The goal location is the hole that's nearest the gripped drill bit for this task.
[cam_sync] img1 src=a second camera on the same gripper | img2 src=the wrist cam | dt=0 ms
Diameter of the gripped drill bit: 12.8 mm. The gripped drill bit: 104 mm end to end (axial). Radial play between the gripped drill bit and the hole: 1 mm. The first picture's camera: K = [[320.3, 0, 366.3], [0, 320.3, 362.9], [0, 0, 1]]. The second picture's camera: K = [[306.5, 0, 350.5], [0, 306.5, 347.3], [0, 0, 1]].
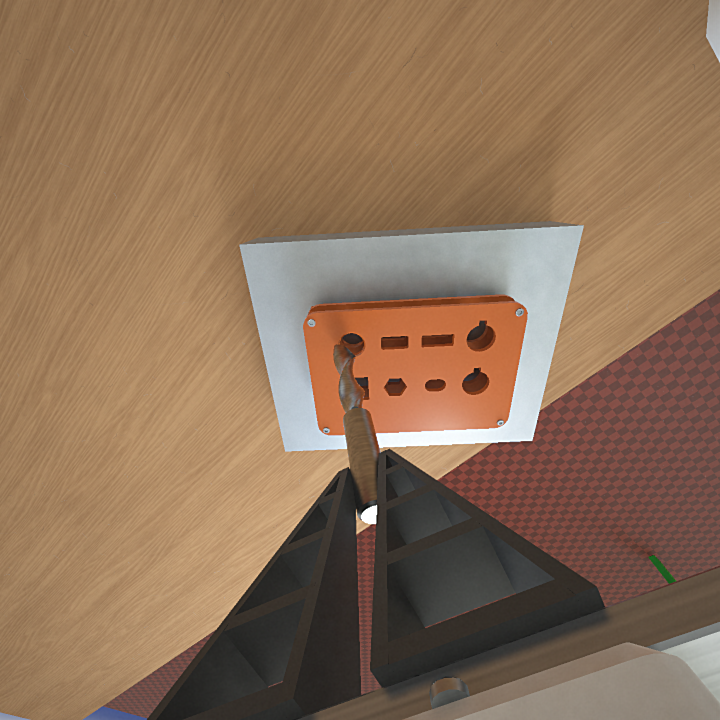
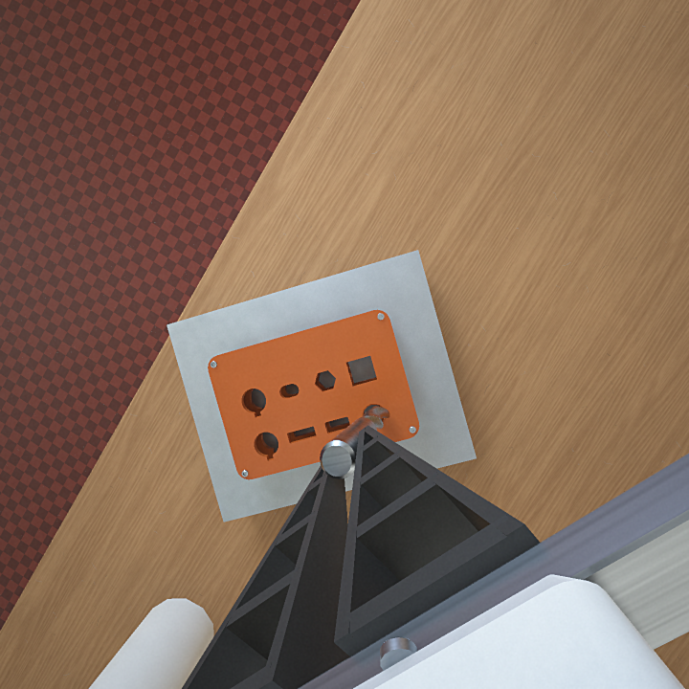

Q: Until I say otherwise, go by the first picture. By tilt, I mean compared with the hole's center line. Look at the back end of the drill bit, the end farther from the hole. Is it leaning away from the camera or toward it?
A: Away
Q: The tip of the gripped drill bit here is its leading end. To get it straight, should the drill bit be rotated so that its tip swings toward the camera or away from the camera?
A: Away from the camera
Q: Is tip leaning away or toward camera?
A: toward
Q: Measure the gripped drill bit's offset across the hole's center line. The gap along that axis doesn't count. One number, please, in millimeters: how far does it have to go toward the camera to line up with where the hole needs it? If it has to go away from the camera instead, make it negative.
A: +2.8 mm
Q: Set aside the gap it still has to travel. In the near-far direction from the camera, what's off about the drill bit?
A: It's too far from the camera.
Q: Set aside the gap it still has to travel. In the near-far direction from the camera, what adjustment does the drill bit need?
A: Move it nearer the camera.
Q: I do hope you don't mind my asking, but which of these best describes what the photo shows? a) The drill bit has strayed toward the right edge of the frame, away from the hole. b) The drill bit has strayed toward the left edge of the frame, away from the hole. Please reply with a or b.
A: b
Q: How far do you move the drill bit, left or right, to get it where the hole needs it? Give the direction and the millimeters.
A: 4.8 mm right
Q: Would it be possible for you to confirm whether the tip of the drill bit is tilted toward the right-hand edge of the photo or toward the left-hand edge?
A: It is tilted toward the left-hand edge.
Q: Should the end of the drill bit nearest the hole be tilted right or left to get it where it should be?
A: right
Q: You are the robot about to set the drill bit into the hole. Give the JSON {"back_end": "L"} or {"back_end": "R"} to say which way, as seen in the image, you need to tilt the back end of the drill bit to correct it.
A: {"back_end": "L"}
